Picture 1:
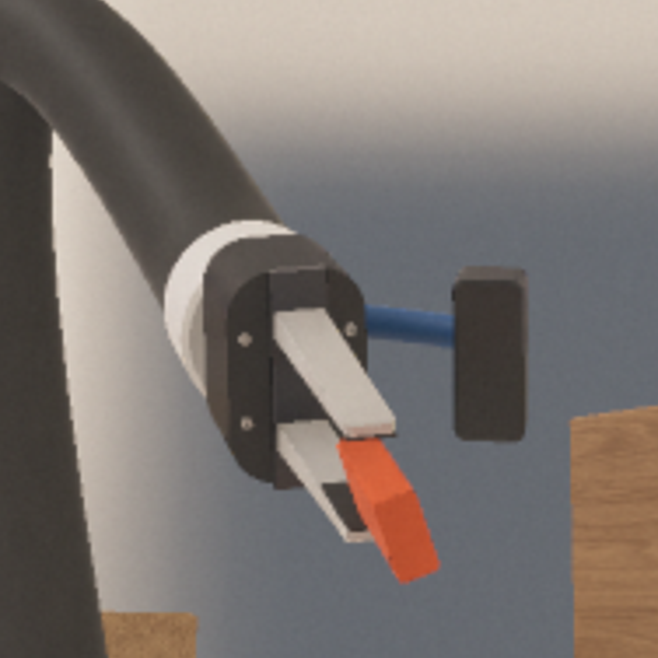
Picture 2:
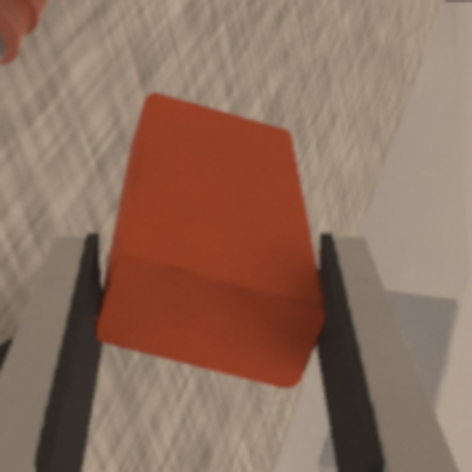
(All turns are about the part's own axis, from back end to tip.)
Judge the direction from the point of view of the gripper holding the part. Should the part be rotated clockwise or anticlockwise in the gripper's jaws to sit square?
anticlockwise
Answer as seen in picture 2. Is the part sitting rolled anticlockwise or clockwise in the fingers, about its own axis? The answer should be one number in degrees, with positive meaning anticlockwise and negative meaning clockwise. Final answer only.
-17.0
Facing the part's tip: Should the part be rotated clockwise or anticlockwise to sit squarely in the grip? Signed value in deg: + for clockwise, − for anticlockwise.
17.0
